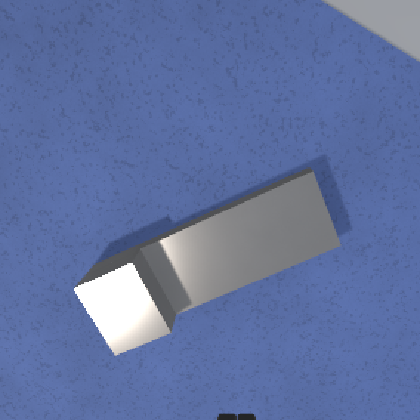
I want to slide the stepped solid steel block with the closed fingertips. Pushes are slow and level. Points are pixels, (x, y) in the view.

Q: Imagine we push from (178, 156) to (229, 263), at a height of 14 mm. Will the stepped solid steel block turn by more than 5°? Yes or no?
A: Yes
